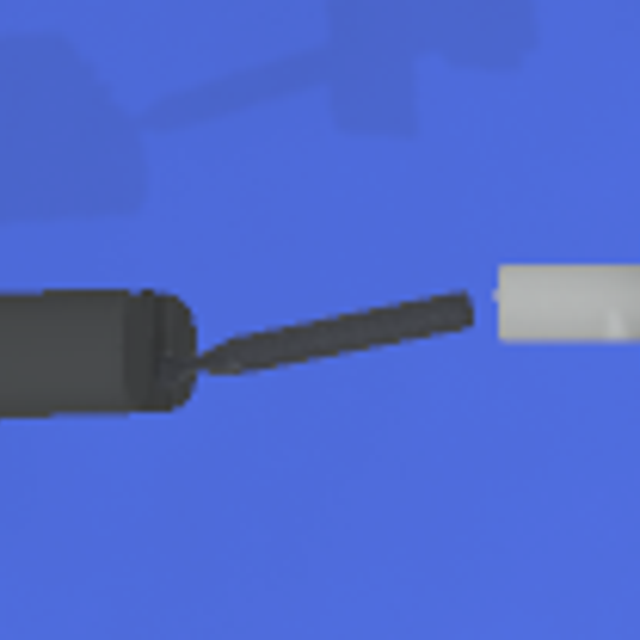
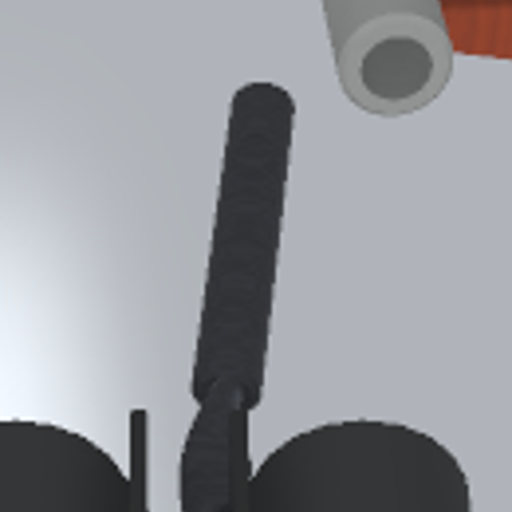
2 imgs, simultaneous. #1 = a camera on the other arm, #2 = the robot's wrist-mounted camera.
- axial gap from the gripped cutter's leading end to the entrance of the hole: 3.2 mm
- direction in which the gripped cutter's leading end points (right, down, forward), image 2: [0.11, -0.78, 0.61]
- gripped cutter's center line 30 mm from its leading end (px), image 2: [214, 481]

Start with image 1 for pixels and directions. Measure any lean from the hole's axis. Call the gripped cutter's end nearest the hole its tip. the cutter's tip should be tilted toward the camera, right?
no

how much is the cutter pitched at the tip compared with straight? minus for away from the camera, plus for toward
+10°
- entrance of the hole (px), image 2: [396, 68]
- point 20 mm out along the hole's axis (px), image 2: [444, 254]
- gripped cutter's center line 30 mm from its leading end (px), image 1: [188, 365]
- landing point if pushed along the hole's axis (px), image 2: [258, 75]
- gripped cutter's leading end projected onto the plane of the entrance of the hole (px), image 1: [501, 308]
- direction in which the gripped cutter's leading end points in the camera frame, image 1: [0.96, -0.20, -0.18]
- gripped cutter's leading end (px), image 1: [470, 309]
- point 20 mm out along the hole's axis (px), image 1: [286, 306]
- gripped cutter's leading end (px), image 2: [263, 102]

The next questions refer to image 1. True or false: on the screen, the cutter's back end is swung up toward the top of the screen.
False

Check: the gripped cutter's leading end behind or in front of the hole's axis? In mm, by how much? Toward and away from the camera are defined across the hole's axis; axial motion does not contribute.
behind, 8.6 mm
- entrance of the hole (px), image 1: [498, 303]
